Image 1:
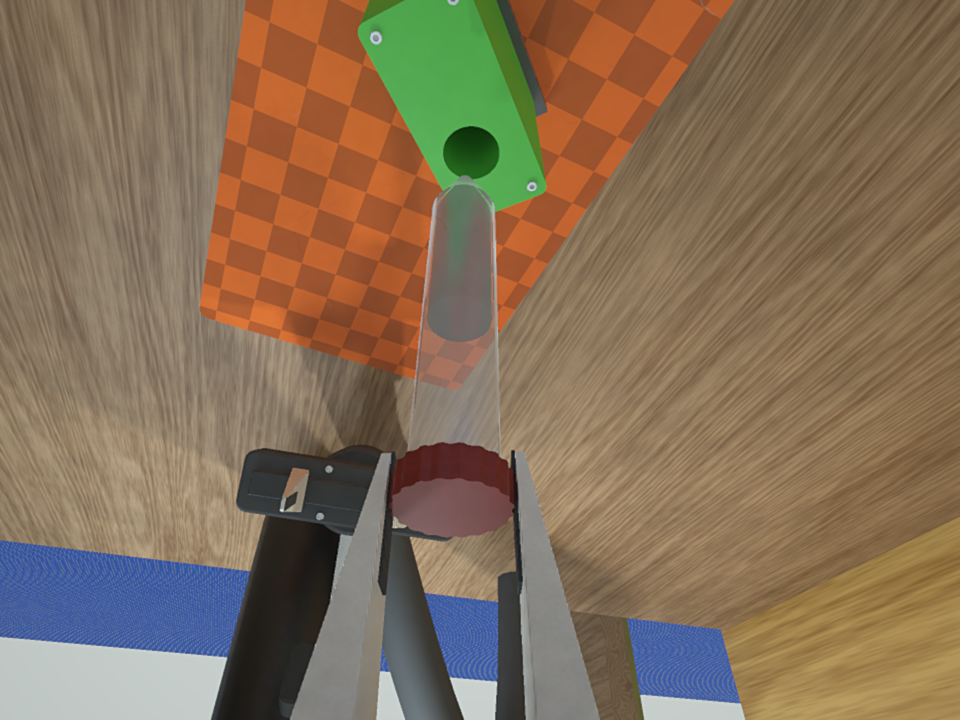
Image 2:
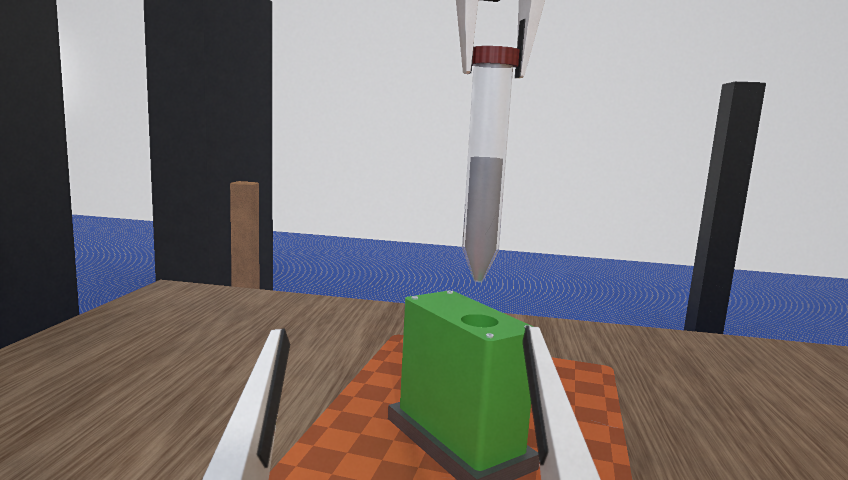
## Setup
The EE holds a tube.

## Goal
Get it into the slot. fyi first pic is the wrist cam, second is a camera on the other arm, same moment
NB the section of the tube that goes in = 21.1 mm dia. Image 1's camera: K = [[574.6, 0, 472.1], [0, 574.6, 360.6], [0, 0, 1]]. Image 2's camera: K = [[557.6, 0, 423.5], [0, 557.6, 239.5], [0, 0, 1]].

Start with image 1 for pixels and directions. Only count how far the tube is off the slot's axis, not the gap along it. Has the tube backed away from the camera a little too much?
No
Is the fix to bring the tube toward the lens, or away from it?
Away from the lens, 2 mm.
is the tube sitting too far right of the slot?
no
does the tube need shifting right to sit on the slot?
yes
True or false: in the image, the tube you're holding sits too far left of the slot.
True
